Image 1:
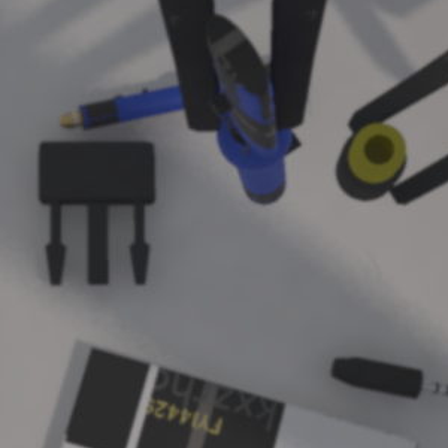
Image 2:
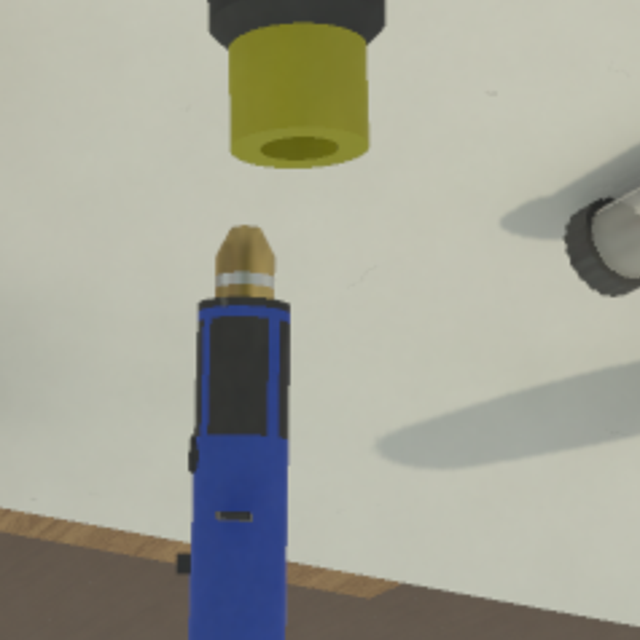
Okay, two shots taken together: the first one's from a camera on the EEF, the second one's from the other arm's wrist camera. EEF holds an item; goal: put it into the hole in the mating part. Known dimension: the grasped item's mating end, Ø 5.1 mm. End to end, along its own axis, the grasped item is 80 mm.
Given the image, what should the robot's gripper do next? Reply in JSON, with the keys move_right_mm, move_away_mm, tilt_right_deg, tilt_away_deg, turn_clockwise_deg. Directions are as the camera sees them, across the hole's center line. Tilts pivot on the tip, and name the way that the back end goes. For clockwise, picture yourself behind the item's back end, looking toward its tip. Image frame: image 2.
{"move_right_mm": 4.3, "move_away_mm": -22.2, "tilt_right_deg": 2, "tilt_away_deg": -1, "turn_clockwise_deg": 0}
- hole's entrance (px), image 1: (379, 149)
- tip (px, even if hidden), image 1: (266, 189)
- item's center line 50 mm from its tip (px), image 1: (252, 125)
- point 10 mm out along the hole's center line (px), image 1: (385, 138)
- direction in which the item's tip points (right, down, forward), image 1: [0.13, 0.04, 0.99]
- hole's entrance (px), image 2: (299, 148)
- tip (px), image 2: (246, 229)
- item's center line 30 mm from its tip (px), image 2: (238, 580)
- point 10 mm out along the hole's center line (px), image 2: (302, 282)
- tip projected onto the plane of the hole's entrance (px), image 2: (245, 226)
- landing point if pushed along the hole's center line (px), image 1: (266, 190)

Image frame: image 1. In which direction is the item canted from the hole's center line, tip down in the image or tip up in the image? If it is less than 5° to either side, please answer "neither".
neither

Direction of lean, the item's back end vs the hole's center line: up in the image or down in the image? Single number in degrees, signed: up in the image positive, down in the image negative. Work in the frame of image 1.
1.4
